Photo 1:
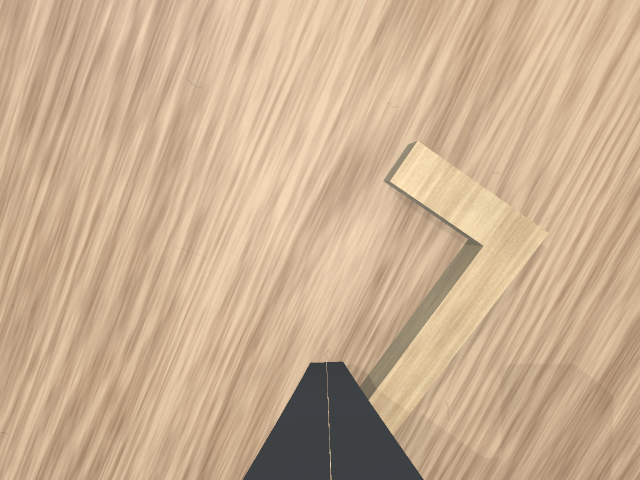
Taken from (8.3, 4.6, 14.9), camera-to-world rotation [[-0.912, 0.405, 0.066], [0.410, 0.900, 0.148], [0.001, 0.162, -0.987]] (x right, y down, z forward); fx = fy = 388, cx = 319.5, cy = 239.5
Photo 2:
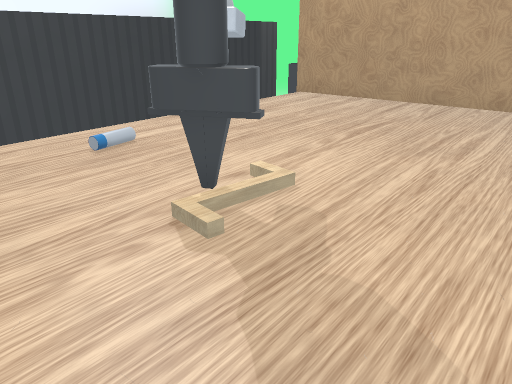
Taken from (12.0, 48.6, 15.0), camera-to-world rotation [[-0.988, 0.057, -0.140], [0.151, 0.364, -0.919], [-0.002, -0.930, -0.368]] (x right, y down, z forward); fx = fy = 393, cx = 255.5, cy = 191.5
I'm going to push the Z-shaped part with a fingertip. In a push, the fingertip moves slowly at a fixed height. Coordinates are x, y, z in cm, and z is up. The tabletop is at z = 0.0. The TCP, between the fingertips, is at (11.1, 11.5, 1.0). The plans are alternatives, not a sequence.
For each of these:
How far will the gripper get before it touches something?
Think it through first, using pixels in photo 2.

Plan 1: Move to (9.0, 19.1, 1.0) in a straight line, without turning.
Path of the gripper's tip: (209, 187) to (238, 217)
Height above the table: 1.0 cm to 1.0 cm
After 1.0 cm, a finger hits the Z-shaped part at (217, 188).
Answer: About 1.0 cm

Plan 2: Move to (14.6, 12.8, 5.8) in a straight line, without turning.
Path of the gripper's tip: (209, 187) to (168, 145)
Height above the table: 1.0 cm to 5.8 cm
Nothing is in the way.
Answer: All the way
